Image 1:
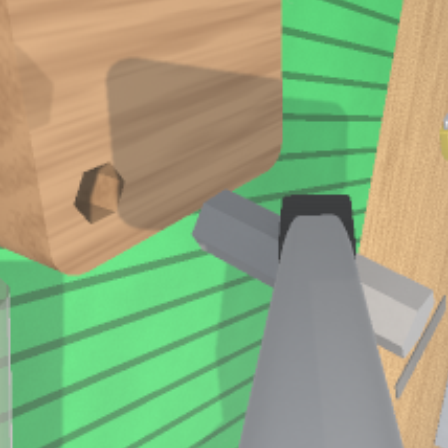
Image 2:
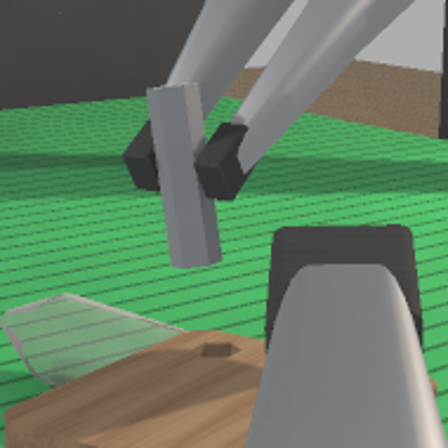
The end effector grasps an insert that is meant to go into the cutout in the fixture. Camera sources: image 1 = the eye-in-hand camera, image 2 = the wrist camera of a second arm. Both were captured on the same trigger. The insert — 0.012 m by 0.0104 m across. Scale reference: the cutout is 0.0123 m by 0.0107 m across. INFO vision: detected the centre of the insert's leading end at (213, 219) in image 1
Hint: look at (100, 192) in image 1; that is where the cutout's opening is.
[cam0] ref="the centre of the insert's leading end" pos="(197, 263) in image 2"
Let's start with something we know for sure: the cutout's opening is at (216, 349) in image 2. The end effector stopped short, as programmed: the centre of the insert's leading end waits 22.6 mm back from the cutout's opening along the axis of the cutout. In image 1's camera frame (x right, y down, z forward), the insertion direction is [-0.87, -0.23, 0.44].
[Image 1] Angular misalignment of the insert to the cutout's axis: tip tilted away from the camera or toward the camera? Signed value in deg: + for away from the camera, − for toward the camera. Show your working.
If it were straight, the insert would be seen about 54° from end-on
It's seen about 60° from end-on
Its tail end leans 60 - 54 = 6° away from the camera, so its tip points toward the camera
Answer: -6
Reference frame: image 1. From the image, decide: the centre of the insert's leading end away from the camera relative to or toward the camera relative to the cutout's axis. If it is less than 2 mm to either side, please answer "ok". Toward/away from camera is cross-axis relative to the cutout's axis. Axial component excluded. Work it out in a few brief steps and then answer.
Image 1: tip at (213, 219), cutout at (100, 192)
Image 2: tip at (197, 263), cutout at (216, 349)
Let g be the gap along the axis, d the offset away from image 1's camera, and s the offset downward in image 1
s ≈ -1.9 mm
In image 1 it looks 19.9 mm out along the axis: 0.7 g + 0.71 d + 0.01 s = 19.9
In image 2 it looks 20.1 mm out along the axis: 0.94 g - 0.11 d + 0.31 s = 20.1
Solving: g = 22.7 mm, d = 5.7 mm
Answer: away
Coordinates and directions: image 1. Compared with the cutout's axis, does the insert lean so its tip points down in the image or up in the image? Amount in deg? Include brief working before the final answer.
Tip at (213, 219)
30 mm back along its center line: (355, 292)
If it were straight, that would be at (359, 265)
The difference has a component of 26.7 px down in the image
At about 6.2 px/mm, that's 26.7 / 6.2 = 4.3 mm
Its tail end leans asin(4.3 / 30) = 8° that way, so its tip points up in the image
Answer: up, 8°
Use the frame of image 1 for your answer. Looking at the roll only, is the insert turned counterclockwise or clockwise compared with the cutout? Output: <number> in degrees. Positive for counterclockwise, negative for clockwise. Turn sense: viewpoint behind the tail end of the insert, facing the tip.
4
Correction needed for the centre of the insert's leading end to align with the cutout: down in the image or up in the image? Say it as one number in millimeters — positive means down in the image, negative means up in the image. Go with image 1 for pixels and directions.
1.9
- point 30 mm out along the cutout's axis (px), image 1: (226, 234)
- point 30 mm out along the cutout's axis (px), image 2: (217, 229)
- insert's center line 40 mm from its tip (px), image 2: (173, 93)
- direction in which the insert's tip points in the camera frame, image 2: [0.11, 0.98, 0.17]
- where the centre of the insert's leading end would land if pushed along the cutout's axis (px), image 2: (197, 355)
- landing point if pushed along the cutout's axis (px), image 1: (123, 190)
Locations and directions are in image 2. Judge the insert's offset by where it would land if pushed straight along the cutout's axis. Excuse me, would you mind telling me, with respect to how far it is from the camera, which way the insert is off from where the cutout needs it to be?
Too near the camera
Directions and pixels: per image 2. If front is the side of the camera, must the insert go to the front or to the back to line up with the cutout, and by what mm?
To the back, 3.6 mm.
